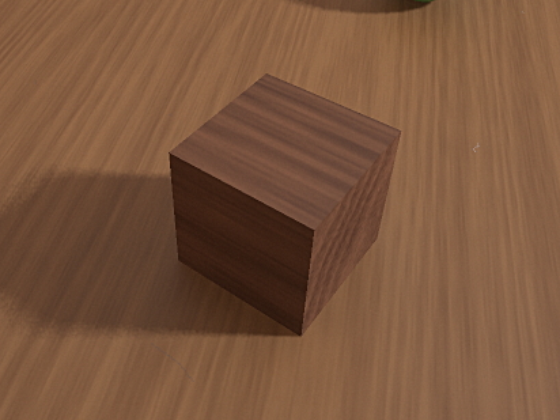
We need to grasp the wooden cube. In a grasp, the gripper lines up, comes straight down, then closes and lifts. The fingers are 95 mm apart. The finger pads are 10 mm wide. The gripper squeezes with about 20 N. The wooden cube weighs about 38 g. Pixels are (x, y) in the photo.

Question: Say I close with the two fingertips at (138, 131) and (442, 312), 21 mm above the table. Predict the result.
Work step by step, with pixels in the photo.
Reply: Way in: clear.
The fingers overlap it by 19 mm from their tips.
Width at the pads: 40 mm
Once gripped, the pads press on it head-on.
Weight: about 38 g
Center of mass: (283, 199), 6 mm horizontally from the middle of where it's gripped
The pads can hold that.
Answer: It's held firmly, and lifts cleanly.
